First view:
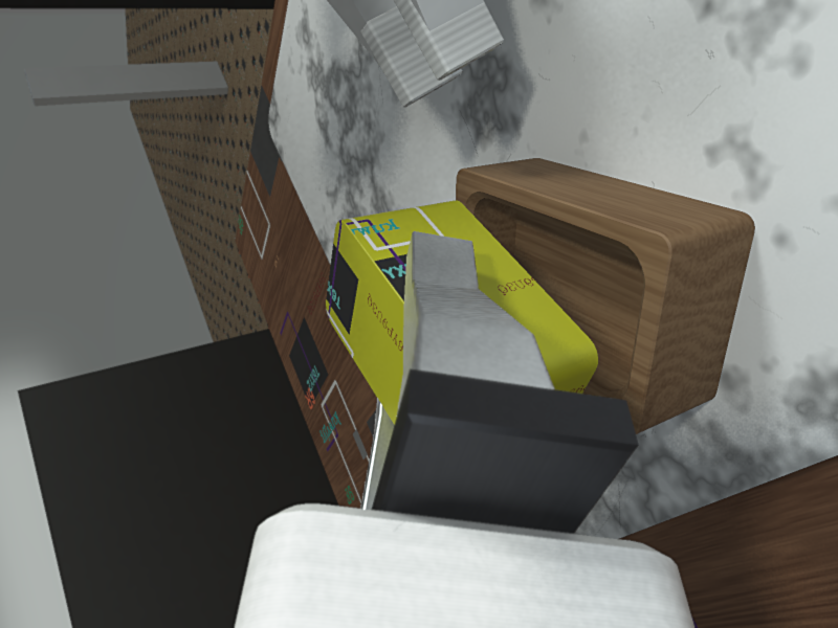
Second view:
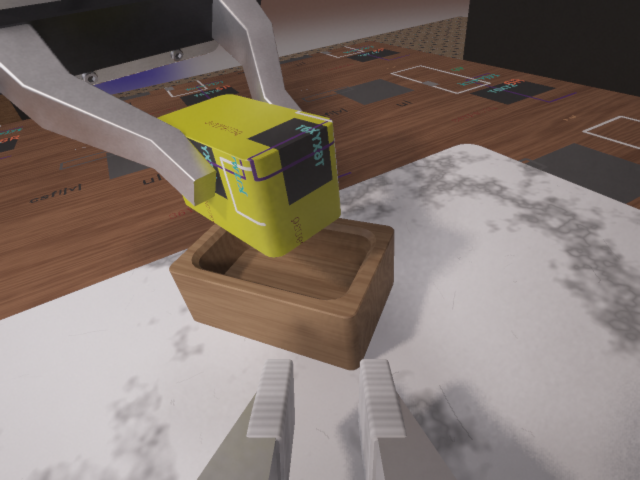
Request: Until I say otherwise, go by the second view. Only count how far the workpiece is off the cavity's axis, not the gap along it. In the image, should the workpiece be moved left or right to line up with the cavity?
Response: Right

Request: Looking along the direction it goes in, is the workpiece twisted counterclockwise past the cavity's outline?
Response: No.

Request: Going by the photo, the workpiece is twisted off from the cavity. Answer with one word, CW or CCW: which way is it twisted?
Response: CW

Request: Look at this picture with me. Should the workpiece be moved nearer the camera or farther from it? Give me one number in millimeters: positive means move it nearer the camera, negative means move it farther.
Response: +4.3 mm

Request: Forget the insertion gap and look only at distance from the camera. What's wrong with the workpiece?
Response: Too far from the camera.
